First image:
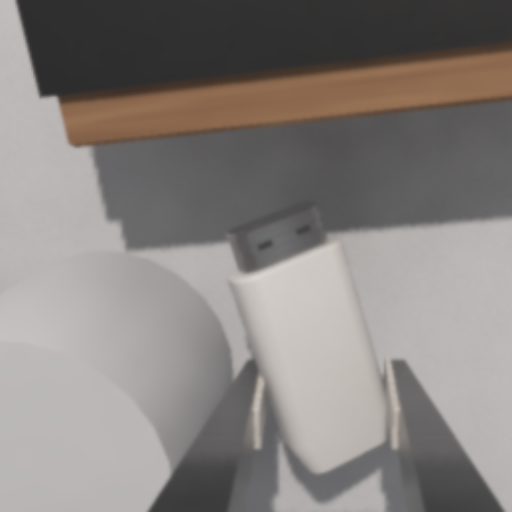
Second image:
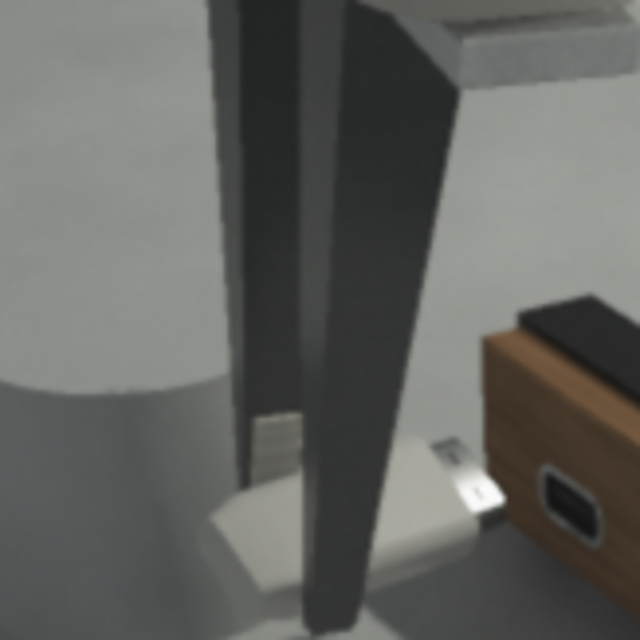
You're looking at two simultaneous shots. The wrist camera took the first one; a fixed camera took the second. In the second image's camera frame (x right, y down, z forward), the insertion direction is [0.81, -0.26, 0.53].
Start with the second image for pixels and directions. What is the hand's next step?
Tilt the held connector's back end 4 degrees up in the image and 8 degrees farther from the camera, pivoting on its tip. Twist it 33 degrees counterclockwise, as seen from its back end. Move the held connector 7 mm down in the image and 3 mm farther from the camera. Then guide it straight in.
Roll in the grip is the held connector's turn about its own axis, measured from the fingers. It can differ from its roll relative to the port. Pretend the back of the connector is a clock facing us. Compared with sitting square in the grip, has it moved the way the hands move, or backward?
It has moved the way the hands move, 26°.
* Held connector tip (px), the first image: (271, 217)
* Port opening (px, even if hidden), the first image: (268, 110)
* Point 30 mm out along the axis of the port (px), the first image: (296, 293)
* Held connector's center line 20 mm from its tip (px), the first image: (309, 336)
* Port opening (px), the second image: (570, 505)
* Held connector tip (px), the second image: (476, 481)
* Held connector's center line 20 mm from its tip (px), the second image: (359, 523)
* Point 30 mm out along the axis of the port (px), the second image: (381, 558)
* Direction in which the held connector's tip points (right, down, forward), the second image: [0.70, -0.31, 0.64]
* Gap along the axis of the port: 15 mm
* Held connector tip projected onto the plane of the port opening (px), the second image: (568, 457)
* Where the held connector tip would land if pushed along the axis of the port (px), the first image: (256, 118)
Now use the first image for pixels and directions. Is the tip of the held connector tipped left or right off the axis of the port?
Left
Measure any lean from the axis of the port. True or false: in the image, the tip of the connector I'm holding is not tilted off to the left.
False
